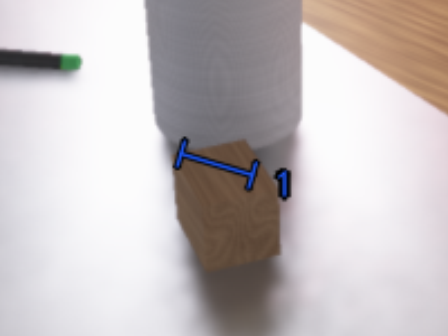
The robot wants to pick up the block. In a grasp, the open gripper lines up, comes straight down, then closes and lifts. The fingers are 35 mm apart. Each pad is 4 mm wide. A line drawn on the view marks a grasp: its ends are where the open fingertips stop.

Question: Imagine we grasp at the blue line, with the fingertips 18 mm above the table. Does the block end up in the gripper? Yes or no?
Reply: No
